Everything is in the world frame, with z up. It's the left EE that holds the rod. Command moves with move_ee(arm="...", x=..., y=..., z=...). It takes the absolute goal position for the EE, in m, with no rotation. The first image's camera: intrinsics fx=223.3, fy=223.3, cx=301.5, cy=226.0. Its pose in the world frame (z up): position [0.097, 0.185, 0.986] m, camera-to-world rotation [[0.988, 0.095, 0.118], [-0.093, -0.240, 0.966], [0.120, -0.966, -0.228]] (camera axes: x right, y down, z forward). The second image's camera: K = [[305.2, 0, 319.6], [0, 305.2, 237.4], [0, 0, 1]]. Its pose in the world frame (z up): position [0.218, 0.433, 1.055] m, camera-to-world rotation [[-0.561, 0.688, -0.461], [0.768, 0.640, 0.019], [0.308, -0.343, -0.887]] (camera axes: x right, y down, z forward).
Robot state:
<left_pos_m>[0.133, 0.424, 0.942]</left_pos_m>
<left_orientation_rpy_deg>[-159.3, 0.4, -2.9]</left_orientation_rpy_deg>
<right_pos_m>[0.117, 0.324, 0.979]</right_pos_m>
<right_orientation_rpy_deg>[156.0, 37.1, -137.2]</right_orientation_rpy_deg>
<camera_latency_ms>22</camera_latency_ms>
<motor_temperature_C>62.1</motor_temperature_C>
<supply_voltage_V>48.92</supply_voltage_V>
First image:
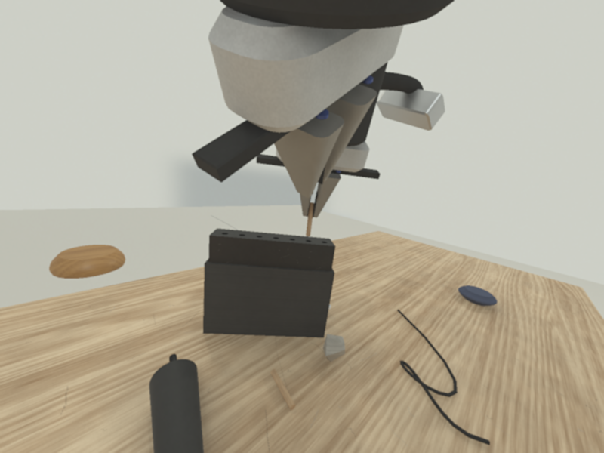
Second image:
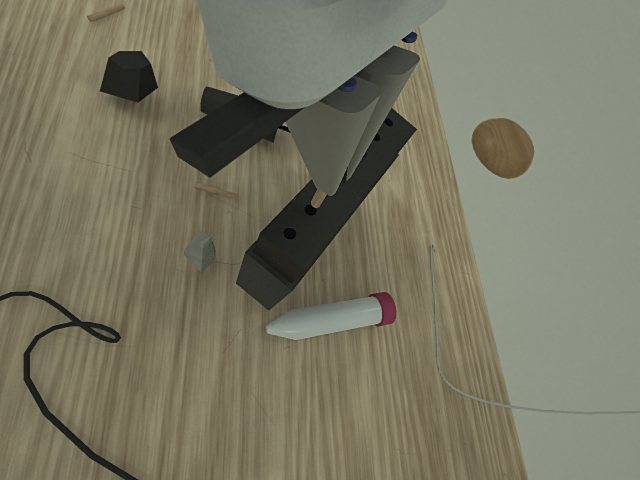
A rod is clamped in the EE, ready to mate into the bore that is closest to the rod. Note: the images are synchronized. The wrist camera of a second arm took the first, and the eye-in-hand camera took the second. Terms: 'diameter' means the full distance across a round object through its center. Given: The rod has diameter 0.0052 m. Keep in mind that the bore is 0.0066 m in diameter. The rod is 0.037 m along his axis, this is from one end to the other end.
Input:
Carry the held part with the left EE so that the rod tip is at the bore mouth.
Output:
move_ee(arm="left", x=0.134, y=0.424, z=0.936)

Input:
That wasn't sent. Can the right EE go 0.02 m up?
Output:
move_ee(arm="right", x=0.117, y=0.324, z=0.999)
